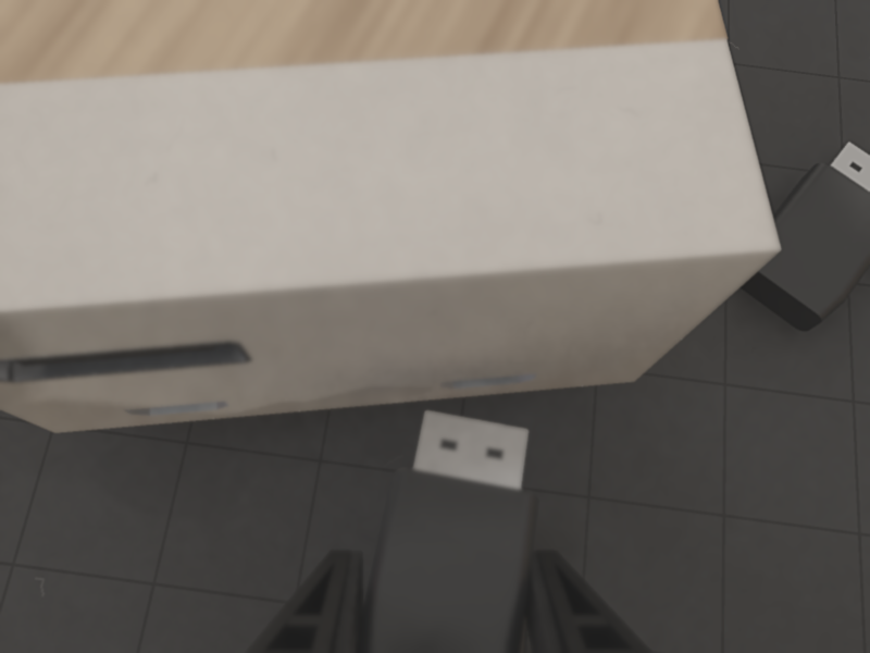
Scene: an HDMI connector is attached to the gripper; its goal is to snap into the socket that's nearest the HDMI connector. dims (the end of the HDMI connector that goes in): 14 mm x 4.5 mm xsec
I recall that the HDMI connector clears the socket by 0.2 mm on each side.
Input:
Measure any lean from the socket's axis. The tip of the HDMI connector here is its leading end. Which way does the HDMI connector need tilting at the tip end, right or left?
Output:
Left
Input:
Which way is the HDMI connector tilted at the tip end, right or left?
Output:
Right
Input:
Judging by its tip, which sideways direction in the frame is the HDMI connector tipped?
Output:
Right
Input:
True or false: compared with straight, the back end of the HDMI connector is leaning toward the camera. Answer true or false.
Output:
true
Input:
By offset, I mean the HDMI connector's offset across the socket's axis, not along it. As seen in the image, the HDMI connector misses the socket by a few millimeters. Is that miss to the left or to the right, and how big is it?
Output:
To the left, 2.5 mm
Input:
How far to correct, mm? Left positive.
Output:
-2.5 mm
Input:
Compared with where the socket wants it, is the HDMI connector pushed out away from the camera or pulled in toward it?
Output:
Pulled in
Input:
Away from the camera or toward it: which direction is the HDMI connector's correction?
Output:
Away from the camera.
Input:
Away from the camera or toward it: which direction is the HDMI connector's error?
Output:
Toward the camera.
